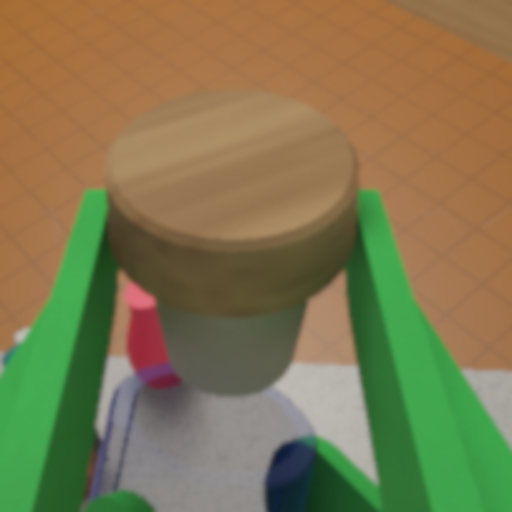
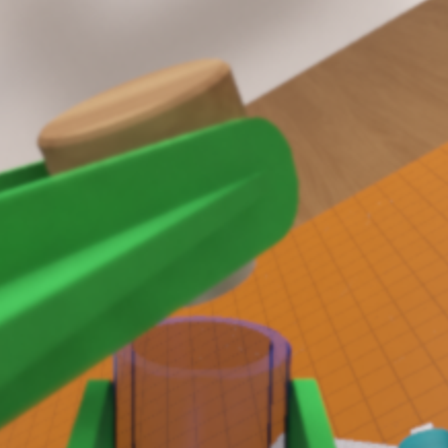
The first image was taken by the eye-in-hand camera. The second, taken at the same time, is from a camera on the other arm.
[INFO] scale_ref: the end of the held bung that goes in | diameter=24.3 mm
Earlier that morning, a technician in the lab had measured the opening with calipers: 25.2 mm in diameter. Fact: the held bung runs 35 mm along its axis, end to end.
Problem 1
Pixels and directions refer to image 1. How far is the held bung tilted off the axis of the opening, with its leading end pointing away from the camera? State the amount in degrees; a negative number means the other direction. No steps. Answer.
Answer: 21
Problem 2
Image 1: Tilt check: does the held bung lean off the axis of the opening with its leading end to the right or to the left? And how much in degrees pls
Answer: 9 deg right
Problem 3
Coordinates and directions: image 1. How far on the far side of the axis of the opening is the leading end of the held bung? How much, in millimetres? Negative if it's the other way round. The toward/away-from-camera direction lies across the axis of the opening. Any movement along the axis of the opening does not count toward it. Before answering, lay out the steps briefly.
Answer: Image 1: leading end at [231, 344], opening at [214, 418]
Image 2: leading end at [204, 278], opening at [202, 343]
Let g be the gap along the axis, d the offset away from image 1's camera, and s the offset to the right in image 1
s ≈ -0.1 mm
In image 1 it looks 10.4 mm out along the axis: 0.86 g + 0.5 d = 10.4
In image 2 it looks 0.3 mm across the axis (right is positive): 0.69 d + 0.72 s = 0.3
Solving: g = 11.8 mm, d = 0.5 mm
Answer: 0.5
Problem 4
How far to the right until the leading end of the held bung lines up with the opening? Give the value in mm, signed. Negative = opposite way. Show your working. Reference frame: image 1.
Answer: Leading end at [231, 344], opening at [214, 418]
Gap along the axis ≈ 11.7 mm
Pushed straight in, it lands at [214, 416]
Its miss has a component of 0.4 px to the left
Scale that way ≈ 6.68 px/mm
Offset = 0.4 / 6.68 = 0.1 mm
Answer: 0.1
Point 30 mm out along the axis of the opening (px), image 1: [257, 230]
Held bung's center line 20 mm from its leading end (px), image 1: [231, 241]
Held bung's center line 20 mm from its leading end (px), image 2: [163, 176]
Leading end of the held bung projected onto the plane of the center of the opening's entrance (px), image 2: [203, 342]
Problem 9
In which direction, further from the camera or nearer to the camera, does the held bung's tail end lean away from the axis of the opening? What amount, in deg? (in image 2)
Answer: 9 deg nearer
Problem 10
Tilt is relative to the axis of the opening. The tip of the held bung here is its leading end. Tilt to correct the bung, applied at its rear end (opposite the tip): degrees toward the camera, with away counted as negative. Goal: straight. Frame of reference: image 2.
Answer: -9°
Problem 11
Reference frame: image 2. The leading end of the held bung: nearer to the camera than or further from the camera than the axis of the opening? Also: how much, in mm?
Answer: 0.3 mm further
